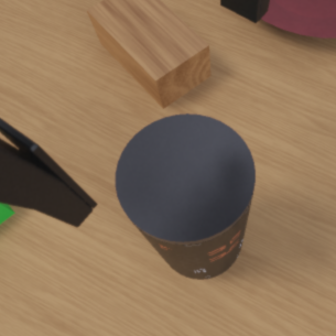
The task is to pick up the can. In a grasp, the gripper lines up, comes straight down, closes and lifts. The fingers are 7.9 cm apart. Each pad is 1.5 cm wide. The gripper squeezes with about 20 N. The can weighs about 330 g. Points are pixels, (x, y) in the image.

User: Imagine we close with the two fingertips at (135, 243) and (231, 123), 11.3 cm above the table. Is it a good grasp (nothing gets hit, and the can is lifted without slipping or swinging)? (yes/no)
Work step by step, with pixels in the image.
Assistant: Way in: clear.
The fingers overlap it by 0.9 cm from their tips.
Width at the pads: 6.5 cm
Once gripped, the pads press on it head-on.
Weight: about 330 g
Center of mass: (195, 213), 0.1 cm horizontally from the middle of where it's gripped
The pads can hold that.
Answer: yes
